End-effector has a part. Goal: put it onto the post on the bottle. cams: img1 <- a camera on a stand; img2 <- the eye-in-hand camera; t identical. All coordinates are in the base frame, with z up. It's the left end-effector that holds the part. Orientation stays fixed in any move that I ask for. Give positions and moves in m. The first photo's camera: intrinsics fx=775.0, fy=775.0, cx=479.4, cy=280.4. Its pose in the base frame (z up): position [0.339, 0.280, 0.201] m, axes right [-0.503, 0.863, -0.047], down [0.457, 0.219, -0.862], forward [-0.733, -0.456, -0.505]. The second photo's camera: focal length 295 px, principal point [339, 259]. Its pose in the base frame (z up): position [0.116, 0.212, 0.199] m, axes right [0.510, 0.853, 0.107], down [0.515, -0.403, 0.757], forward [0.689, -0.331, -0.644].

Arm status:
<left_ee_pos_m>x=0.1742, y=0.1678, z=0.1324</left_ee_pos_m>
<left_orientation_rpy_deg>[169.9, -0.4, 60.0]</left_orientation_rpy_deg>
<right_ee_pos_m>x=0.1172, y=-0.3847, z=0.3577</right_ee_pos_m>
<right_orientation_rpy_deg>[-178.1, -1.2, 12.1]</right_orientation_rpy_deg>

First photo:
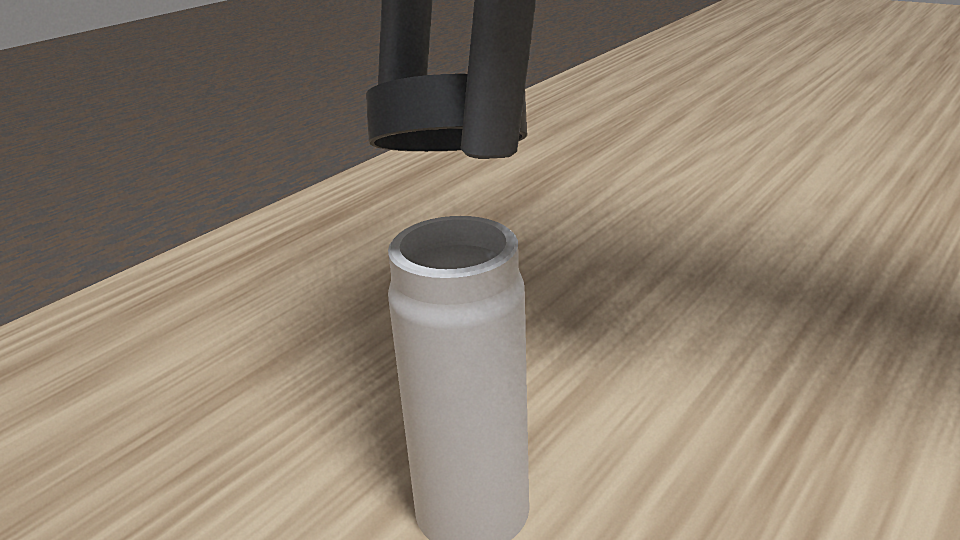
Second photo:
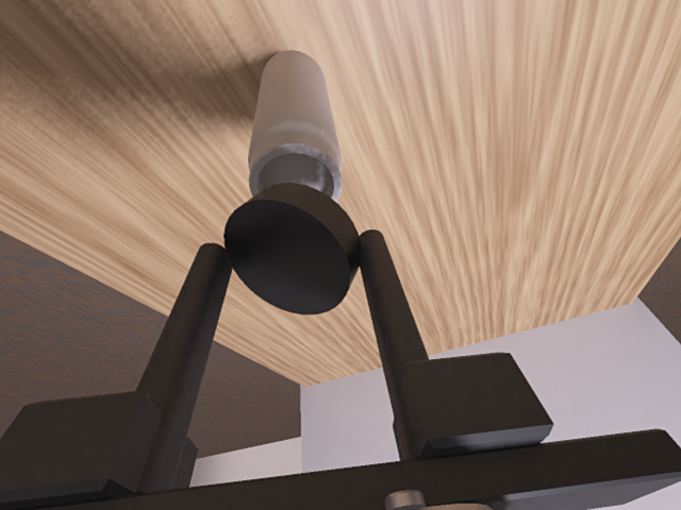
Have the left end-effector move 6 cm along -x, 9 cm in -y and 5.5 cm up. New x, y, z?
x=0.1142, y=0.0778, z=0.1874

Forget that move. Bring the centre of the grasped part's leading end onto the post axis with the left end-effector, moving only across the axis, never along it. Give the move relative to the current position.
x=-0.0005, y=-0.0013, z=0.0000

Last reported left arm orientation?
[169.9, -0.4, 60.0]
